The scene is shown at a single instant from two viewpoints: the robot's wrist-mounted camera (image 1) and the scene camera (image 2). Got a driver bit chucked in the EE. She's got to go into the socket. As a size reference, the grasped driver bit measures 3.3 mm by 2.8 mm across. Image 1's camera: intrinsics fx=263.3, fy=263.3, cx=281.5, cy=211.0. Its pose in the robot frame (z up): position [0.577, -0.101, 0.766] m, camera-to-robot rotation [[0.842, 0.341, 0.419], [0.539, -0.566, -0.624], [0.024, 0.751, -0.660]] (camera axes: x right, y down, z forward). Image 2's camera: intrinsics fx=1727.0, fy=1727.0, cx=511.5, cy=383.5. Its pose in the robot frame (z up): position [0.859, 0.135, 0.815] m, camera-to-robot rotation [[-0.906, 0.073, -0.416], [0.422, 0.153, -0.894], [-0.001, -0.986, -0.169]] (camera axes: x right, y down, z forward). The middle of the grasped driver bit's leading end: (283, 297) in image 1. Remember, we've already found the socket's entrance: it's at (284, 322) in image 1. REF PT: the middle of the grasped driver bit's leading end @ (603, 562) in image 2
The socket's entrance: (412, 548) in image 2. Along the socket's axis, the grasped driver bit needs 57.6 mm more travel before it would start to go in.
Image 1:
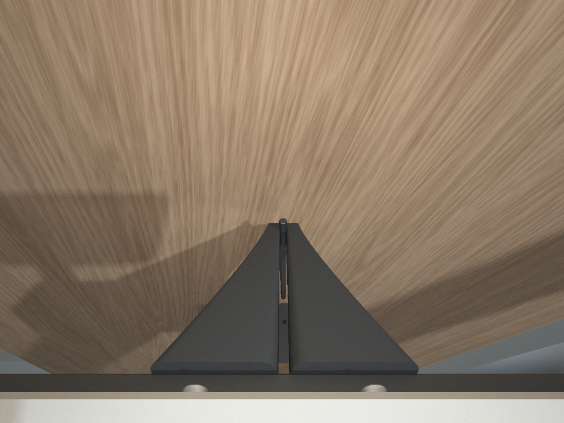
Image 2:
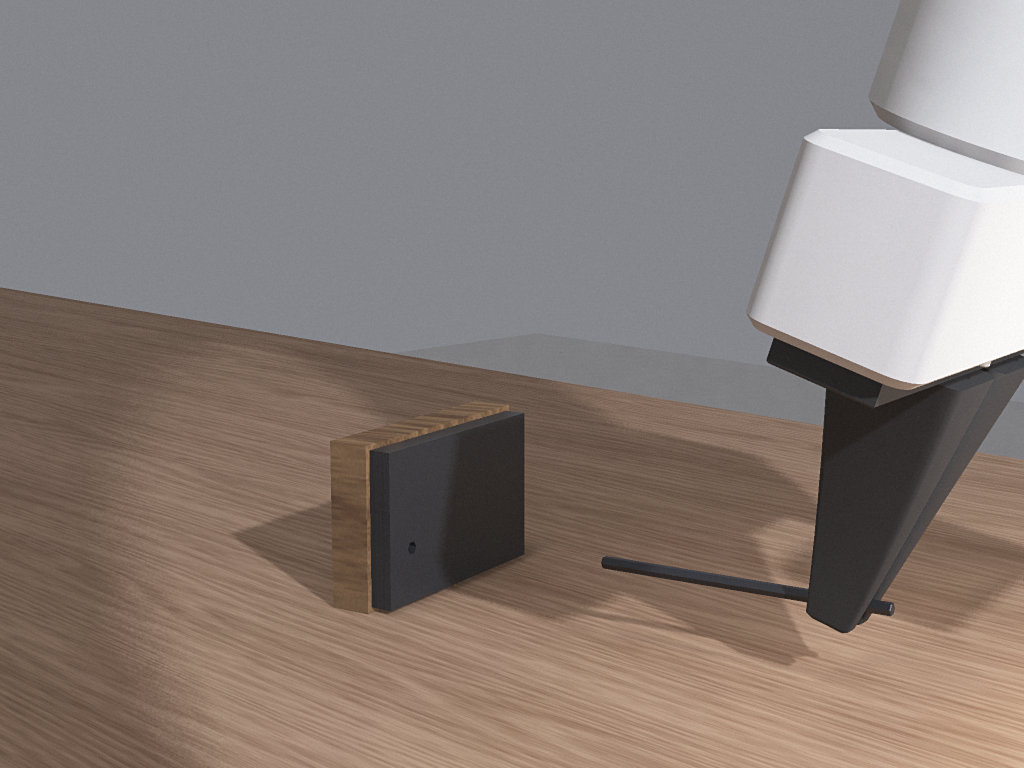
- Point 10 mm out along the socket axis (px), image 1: (284, 317)
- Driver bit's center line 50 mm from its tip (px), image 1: (283, 253)
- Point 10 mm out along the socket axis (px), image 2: (443, 553)
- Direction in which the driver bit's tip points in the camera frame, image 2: [-0.85, -0.09, 0.52]
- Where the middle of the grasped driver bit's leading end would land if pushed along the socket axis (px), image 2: (414, 530)
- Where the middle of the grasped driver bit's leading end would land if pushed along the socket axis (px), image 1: (283, 328)
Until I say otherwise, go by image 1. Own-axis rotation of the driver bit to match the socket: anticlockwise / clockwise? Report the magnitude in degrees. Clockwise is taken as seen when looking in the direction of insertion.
Hard to tell from this view: probably between 8° clockwise and 23° anticlockwise. A closer look or another angle would help.
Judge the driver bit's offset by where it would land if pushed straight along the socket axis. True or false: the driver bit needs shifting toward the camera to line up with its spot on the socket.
False
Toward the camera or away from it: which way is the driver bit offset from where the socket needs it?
Toward
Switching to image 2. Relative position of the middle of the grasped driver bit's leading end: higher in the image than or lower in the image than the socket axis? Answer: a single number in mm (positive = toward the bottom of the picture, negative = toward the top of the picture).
-4.6
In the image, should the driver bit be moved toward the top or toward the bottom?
Bottom
